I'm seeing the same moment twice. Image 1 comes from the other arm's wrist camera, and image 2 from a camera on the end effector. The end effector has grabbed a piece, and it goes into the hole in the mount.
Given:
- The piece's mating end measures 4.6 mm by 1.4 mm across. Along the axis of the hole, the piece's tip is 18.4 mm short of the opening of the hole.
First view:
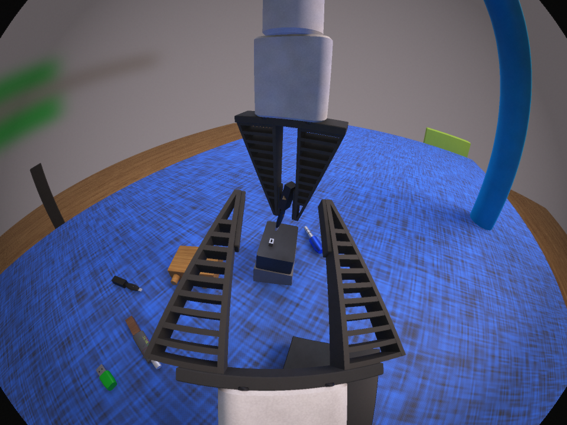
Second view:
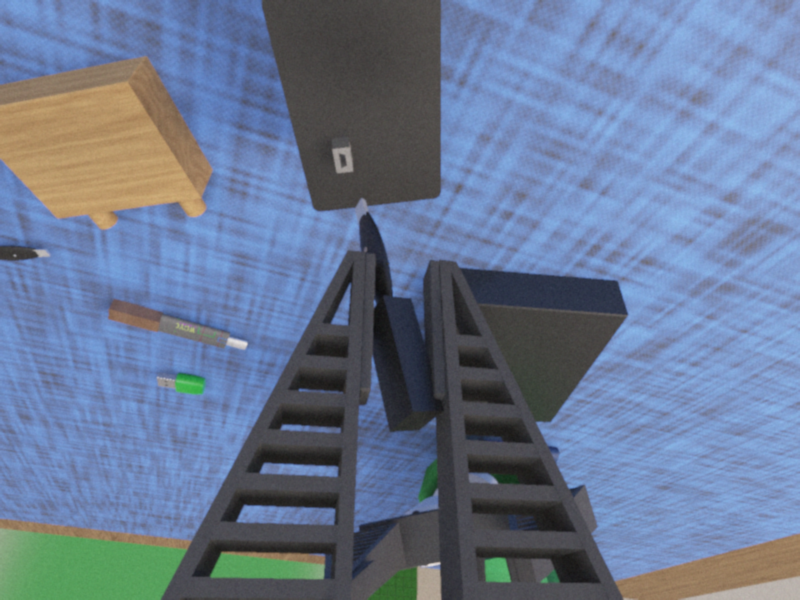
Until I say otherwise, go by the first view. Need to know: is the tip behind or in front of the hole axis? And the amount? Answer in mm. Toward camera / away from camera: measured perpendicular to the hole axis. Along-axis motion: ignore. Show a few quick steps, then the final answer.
The first view: tip at x=276, y=229, hole at x=271, y=240
The second view: tip at x=360, y=203, hole at x=343, y=160
Let g be the gap along the axis, d the offset away from the first view's camera, and s the offset to the right in the first view
s ≈ 3.8 mm
In the first view it looks 12.6 mm out along the axis: 0.74 g + 0.68 d - 0.01 s = 12.6
In the second view it looks 11.2 mm out along the axis: 0.58 g - 0.8 d - 0.15 s = 11.2
Solving: g = 18.4 mm, d = -1.4 mm
Answer: In front, 1.4 mm
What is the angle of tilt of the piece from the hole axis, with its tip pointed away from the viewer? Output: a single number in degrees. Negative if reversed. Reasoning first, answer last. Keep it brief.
If it were straight, the piece would be seen about 51° from end-on
It's seen about 43° from end-on
Its back end leans 51 - 43 = 8° toward the viewer, so its tip points away from the viewer
Answer: 8
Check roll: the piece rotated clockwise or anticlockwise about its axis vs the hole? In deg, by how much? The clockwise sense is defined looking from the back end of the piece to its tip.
Clockwise, 31 deg
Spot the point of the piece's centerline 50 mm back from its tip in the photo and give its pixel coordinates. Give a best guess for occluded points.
x=288, y=194
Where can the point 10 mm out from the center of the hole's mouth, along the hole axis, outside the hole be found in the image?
x=272, y=234
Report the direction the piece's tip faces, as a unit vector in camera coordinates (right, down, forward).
[-0.24, 0.71, 0.66]
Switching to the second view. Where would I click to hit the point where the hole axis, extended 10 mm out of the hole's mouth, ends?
x=344, y=182
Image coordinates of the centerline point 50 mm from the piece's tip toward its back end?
x=404, y=373
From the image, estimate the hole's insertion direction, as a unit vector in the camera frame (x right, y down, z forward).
[-0.10, -0.77, 0.63]
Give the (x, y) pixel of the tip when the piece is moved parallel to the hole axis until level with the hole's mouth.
x=357, y=162
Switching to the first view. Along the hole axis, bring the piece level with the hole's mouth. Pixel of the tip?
x=274, y=242
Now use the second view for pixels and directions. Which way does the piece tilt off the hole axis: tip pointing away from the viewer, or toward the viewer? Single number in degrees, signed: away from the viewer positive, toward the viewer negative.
-7
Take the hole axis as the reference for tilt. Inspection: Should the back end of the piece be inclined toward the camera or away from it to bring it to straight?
The back end should be inclined 7° toward the camera.
